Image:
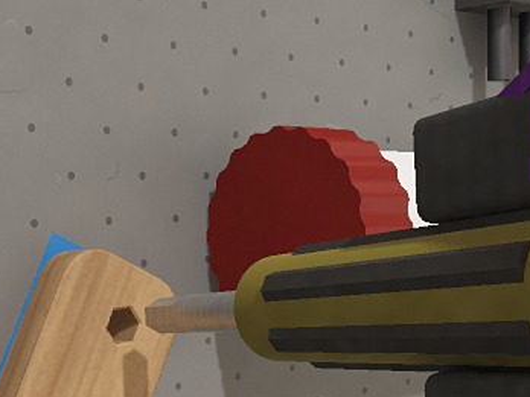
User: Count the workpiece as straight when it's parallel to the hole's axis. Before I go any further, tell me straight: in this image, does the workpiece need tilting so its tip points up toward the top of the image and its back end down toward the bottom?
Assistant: Yes
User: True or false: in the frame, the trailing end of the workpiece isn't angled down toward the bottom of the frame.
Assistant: True
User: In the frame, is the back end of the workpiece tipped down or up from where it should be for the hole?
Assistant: up
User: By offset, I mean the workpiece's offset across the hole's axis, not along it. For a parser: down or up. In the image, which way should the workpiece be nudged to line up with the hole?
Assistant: down
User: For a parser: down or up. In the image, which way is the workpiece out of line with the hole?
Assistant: up
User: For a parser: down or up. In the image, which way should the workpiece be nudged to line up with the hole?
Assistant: down
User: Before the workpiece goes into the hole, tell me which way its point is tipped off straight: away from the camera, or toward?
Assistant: Away
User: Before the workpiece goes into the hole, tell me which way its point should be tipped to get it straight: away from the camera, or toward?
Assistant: Toward
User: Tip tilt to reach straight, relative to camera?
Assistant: 10° toward the camera.
